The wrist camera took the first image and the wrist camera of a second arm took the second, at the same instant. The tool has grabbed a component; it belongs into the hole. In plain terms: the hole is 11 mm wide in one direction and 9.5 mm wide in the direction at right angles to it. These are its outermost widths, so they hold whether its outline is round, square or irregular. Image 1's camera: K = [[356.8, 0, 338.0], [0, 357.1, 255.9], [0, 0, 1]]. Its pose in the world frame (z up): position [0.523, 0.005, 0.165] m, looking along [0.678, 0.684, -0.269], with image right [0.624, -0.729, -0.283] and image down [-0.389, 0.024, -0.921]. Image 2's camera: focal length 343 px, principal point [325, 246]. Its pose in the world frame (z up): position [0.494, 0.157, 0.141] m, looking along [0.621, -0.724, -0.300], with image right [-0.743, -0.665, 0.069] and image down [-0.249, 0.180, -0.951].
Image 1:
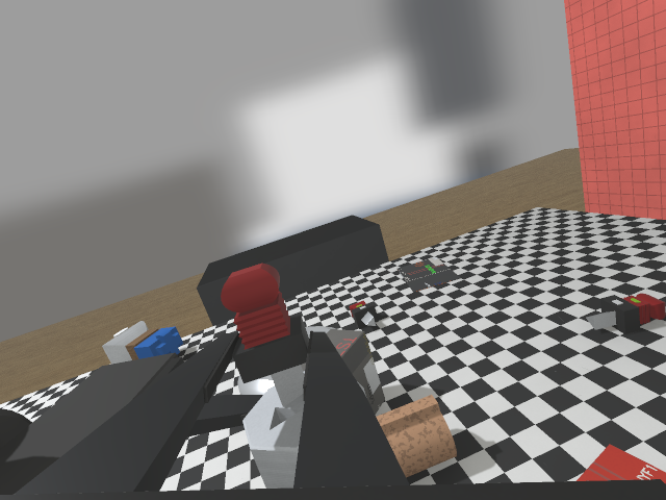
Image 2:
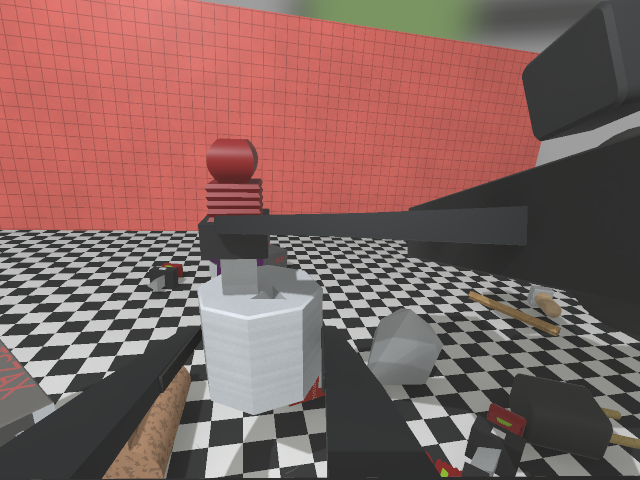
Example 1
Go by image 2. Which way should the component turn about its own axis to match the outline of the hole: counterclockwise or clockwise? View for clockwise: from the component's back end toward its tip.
Clockwise
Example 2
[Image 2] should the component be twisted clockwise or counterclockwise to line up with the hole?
clockwise
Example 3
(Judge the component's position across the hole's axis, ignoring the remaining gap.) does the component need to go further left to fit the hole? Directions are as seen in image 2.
no
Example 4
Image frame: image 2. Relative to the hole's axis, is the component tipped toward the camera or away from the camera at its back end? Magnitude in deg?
0°
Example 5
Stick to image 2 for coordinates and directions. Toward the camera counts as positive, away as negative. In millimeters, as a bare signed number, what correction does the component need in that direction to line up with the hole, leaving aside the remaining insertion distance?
4
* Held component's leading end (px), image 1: [292, 395]
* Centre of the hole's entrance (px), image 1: [282, 415]
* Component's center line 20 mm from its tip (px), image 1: [272, 342]
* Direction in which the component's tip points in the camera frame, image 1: [0.28, 0.93, 0.23]
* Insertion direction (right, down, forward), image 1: [0.28, 0.93, 0.21]
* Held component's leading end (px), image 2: [241, 290]
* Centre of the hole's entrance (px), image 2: [269, 294]
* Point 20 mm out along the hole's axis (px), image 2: [267, 231]
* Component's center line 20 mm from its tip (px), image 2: [238, 228]
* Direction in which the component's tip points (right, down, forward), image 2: [-0.03, 0.95, 0.30]
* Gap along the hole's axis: 0 mm
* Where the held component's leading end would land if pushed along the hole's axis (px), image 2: [241, 291]
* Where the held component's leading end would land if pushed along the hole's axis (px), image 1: [292, 395]
